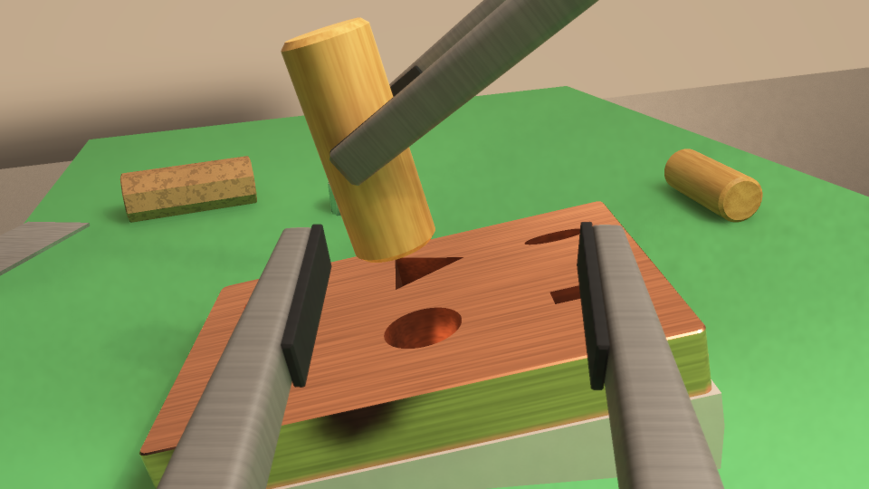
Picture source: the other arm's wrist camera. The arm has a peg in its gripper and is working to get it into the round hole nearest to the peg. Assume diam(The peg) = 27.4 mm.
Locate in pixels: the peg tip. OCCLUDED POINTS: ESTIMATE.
(397, 245)
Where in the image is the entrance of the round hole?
(422, 327)
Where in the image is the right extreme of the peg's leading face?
(430, 234)
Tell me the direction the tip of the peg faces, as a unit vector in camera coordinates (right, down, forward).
[0.29, 0.89, 0.35]
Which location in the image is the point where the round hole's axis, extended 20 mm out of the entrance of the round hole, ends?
(409, 276)
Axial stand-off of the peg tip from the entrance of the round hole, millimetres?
33.3 mm
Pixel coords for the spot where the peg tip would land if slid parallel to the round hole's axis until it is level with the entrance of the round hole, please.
(420, 333)
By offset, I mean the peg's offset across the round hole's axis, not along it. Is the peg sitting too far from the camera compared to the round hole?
No
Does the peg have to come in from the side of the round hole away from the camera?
No
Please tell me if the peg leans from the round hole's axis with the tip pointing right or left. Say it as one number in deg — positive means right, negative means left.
4
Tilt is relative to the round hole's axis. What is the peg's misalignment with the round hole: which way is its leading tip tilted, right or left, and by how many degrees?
Right, 4 degrees
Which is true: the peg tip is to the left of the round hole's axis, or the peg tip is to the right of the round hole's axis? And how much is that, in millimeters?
Left, 1.4 mm
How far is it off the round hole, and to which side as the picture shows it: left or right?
1.4 mm to the left
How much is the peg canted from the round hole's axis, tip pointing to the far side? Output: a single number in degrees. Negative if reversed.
-1
